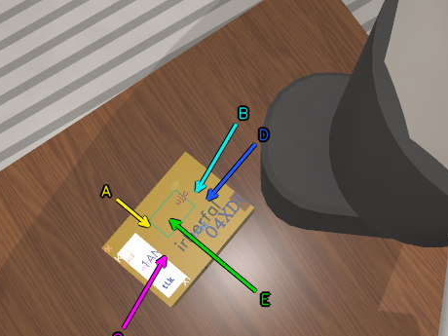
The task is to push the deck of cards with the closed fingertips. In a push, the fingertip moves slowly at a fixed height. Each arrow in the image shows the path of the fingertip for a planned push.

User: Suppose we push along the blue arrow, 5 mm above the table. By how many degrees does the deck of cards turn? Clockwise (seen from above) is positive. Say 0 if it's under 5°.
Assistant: 0
